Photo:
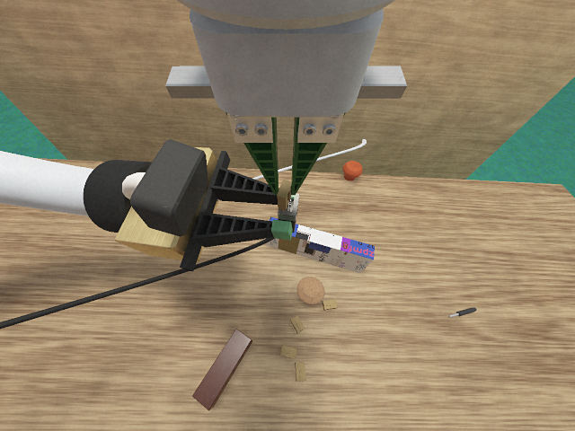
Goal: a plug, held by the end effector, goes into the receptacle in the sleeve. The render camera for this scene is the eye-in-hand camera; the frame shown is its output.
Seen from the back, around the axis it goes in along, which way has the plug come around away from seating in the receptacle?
Clockwise
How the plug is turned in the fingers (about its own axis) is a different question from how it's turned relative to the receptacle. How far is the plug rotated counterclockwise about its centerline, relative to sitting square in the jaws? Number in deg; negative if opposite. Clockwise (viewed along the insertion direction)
-18
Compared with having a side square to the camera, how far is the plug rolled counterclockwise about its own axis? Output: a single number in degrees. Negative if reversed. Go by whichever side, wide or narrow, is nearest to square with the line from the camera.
-18
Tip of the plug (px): [284, 203]
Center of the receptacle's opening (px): [288, 203]
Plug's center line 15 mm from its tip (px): [284, 193]
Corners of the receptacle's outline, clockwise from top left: [285, 195], [294, 196], [291, 211], [283, 210]
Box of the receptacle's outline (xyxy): [283, 195, 294, 211]
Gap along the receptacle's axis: 1 mm
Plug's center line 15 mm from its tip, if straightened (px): [284, 193]
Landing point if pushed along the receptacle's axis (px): [284, 203]
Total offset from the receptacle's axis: 4 mm
